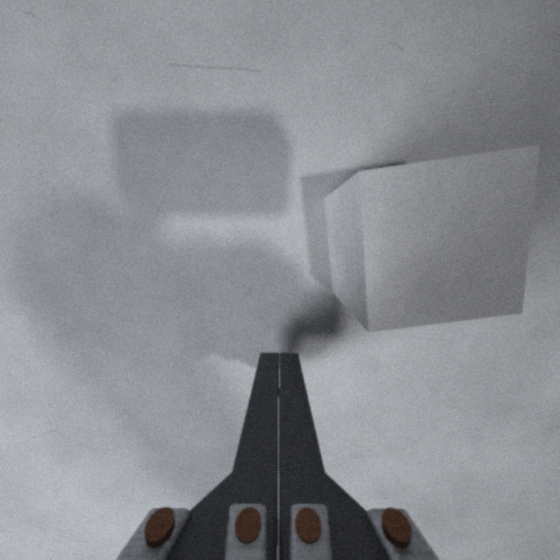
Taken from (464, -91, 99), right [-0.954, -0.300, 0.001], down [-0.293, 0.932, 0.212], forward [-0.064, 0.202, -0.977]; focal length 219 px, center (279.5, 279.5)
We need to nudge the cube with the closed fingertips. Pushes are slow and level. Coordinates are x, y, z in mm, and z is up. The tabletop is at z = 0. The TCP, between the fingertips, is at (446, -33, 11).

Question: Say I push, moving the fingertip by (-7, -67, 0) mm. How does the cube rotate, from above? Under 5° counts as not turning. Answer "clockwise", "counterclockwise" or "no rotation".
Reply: clockwise
